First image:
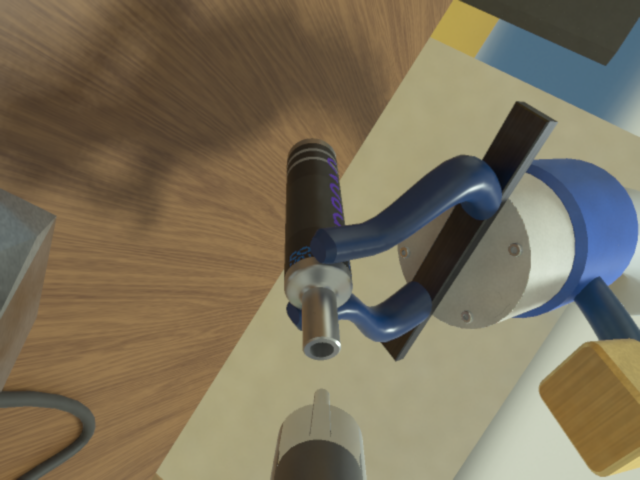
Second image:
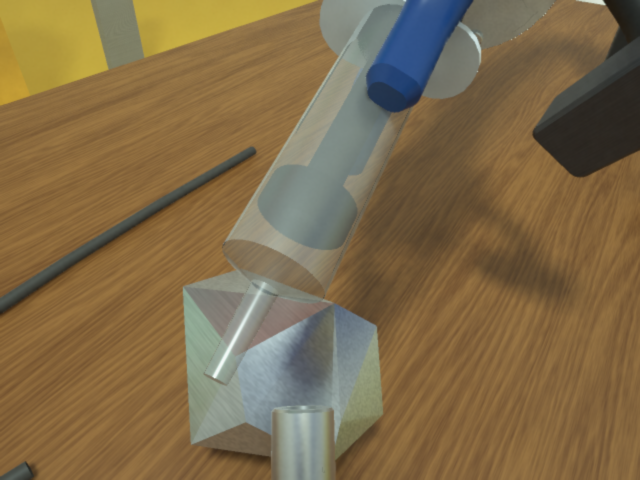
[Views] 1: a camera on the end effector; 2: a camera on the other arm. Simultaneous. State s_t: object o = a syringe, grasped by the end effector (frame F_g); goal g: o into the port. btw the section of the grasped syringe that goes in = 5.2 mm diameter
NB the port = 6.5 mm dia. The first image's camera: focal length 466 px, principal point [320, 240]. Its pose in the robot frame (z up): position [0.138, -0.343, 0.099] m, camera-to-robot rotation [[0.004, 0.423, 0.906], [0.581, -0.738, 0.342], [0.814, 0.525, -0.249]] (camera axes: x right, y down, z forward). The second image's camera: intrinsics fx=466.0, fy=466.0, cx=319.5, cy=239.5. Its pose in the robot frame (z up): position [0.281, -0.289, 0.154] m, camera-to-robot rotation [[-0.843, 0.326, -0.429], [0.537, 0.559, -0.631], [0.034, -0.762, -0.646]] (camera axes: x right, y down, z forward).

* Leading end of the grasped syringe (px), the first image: [321, 395]
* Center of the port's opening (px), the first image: [321, 349]
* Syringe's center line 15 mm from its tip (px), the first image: [320, 429]
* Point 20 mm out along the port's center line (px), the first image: [325, 422]
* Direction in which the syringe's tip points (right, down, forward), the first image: [0.03, -0.22, 0.98]
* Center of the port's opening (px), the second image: [302, 407]
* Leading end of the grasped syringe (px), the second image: [215, 379]
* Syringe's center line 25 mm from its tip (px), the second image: [285, 249]
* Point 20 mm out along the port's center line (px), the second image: [301, 285]
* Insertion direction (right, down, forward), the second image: [0.02, 0.96, -0.26]
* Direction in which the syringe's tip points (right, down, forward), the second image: [-0.40, 0.80, -0.44]
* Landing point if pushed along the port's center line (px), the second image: [214, 411]
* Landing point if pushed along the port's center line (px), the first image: [321, 380]

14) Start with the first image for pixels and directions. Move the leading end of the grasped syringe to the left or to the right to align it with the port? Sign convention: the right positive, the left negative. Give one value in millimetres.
0.6

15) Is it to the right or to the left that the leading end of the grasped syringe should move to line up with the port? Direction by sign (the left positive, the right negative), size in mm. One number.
-0.6

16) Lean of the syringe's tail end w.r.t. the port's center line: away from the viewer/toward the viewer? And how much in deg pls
28° toward

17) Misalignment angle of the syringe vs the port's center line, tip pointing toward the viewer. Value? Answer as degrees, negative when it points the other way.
-28

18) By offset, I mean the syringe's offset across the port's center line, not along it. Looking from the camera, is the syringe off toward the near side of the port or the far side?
Far side

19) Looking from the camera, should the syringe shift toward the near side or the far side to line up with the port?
Near side

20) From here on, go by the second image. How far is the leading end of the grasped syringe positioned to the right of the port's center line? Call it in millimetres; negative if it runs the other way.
-13.8

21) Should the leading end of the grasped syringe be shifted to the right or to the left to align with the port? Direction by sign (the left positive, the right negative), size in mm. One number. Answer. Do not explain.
-13.8
